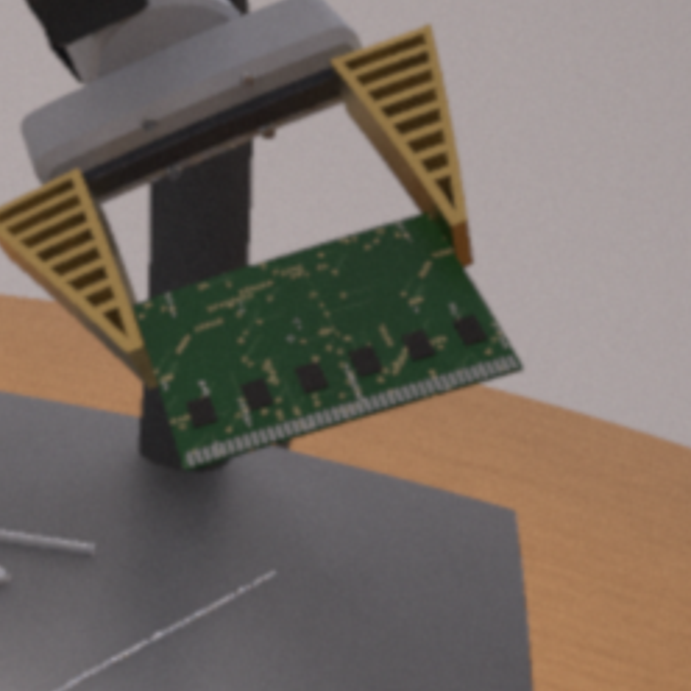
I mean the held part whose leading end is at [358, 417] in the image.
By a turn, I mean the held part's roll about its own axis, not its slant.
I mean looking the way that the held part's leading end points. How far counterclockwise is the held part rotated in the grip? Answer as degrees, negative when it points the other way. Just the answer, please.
6

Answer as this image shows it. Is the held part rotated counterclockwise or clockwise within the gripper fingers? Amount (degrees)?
6° clockwise

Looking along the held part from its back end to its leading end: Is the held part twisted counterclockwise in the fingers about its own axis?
yes

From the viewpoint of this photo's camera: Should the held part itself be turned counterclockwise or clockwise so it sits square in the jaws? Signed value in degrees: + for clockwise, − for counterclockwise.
-6
